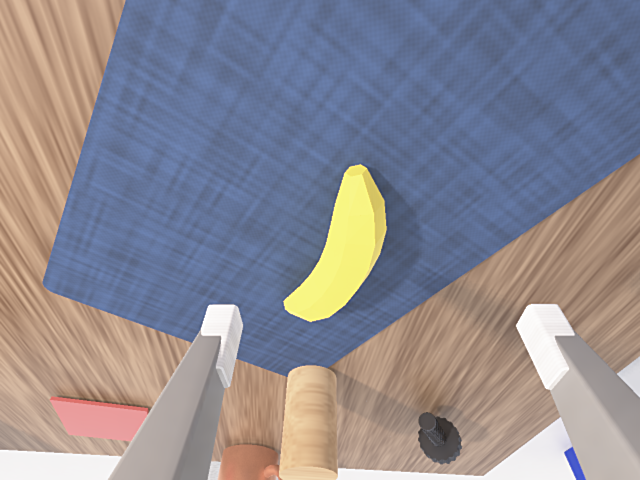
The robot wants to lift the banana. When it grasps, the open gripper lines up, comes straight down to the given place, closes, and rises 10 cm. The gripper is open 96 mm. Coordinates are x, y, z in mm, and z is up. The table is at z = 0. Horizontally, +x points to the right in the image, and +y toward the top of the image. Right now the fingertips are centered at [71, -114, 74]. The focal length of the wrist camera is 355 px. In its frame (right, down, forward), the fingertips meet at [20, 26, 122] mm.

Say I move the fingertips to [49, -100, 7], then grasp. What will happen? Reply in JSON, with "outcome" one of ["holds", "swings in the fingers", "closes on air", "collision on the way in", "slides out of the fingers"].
{"outcome": "slides out of the fingers"}
